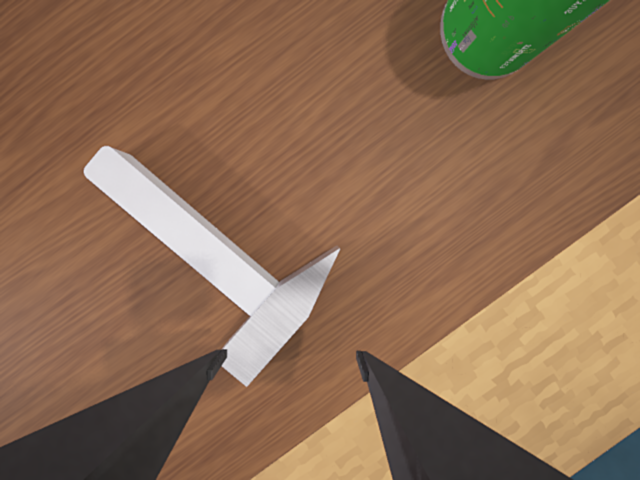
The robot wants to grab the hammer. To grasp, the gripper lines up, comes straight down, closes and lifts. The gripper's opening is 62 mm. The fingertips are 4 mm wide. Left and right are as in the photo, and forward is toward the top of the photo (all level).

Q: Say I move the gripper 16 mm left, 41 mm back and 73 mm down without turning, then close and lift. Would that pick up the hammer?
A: No.

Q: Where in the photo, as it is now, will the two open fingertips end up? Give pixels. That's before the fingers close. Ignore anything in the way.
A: (235, 364) and (319, 365)

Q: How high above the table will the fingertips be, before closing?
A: 8 mm
